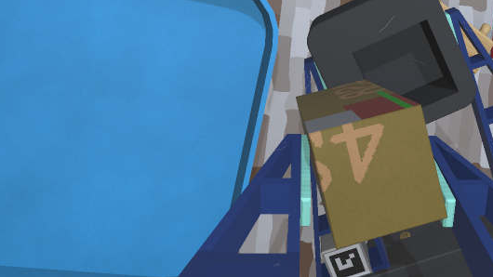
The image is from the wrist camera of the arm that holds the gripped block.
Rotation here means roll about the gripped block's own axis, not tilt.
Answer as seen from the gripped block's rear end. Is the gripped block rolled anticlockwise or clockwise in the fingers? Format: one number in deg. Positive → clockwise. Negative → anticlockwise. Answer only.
-14.7
